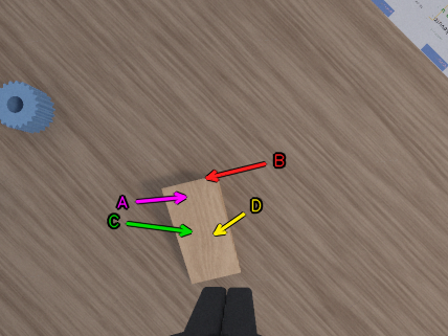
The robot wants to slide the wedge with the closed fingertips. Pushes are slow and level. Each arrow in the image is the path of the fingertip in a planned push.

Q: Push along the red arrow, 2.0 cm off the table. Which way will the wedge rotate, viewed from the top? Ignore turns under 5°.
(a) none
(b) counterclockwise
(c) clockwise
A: b
